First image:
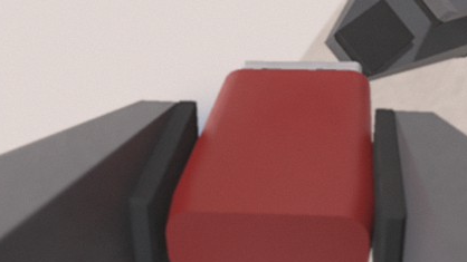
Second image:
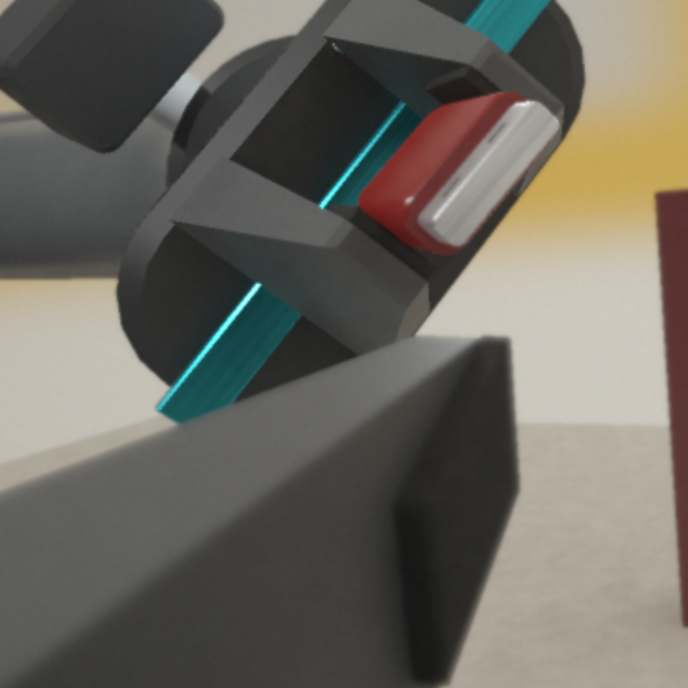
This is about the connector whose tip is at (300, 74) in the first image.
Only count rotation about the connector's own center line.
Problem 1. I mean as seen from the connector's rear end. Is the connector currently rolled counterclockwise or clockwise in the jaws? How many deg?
counterclockwise, 2 deg

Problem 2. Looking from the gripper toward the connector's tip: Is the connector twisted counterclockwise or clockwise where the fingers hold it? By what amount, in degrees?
counterclockwise, 2 deg
